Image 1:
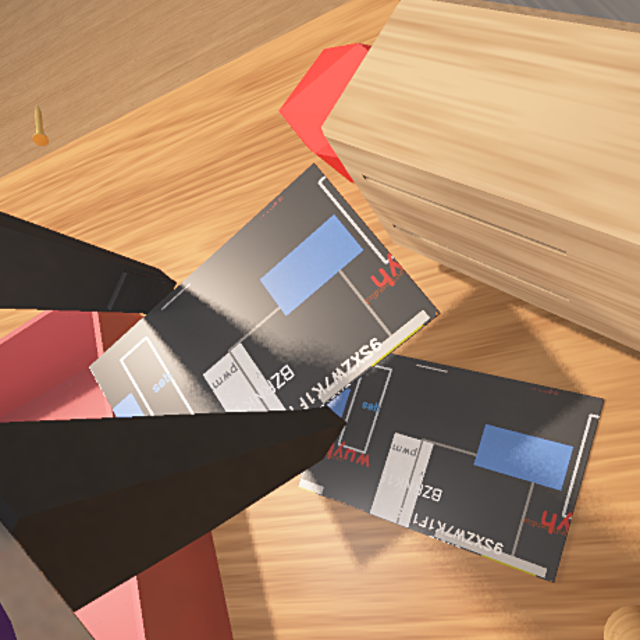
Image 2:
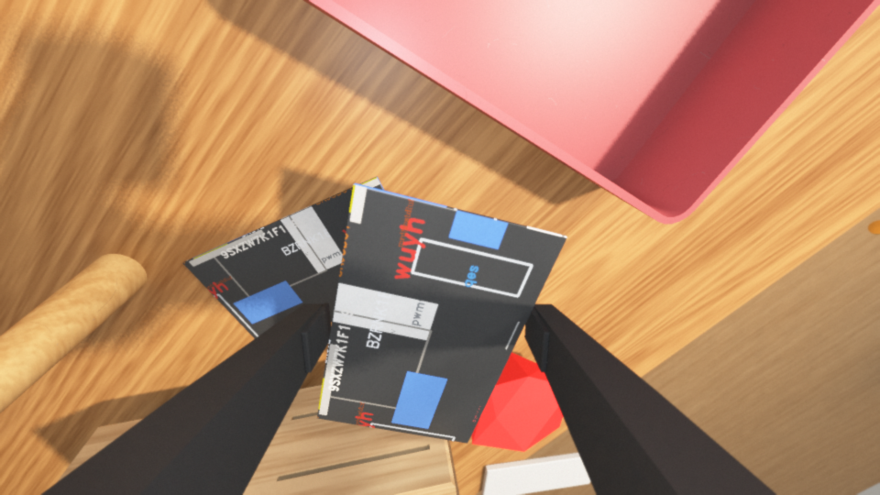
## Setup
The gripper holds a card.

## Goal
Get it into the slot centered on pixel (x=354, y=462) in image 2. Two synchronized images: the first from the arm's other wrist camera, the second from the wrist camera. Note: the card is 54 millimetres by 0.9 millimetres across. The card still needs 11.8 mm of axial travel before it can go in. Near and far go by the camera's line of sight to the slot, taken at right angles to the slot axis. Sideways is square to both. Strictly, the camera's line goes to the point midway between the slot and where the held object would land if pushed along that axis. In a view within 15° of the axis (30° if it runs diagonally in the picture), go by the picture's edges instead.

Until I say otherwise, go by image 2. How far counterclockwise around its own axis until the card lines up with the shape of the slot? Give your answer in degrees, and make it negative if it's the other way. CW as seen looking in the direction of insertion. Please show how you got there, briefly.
Across its tip, its midline runs from [321, 418] to [463, 442]
Matched to the slot, that would run from [318, 429] to [462, 431]
So it's rolled about 9° clockwise
Answer: 9
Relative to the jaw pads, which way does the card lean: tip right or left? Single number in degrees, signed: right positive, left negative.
-15
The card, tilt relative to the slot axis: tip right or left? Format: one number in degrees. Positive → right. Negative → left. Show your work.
Tip at [394, 430]
50 mm back along its center line: [428, 323]
If it were straight, that would be at [366, 322]
The difference has a component of 57.4 px right
At about 3.51 px/mm, that's 57.4 / 3.51 = 16.4 mm
Its tail end leans asin(16.4 / 50) = 19° that way, so its tip points left
Answer: -19
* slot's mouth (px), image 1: [453, 211]
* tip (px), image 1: [373, 233]
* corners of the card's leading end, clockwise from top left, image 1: [316, 165], [436, 308], [437, 309], [318, 167]
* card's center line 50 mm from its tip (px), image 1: [226, 359]
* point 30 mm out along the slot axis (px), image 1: [383, 321]
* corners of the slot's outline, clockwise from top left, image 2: [278, 475], [428, 444], [429, 449], [277, 481]
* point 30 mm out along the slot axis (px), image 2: [334, 409]
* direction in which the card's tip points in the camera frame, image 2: [-0.26, 0.86, 0.45]
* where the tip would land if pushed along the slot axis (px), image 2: [399, 449]
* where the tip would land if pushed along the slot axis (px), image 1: [399, 192]
